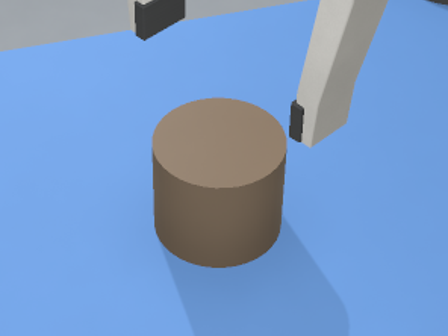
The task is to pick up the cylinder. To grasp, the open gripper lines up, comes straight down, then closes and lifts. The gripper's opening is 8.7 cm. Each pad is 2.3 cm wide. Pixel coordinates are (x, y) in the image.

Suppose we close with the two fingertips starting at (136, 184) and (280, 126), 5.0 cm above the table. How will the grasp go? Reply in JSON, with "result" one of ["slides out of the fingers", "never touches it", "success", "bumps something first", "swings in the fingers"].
{"result": "success"}
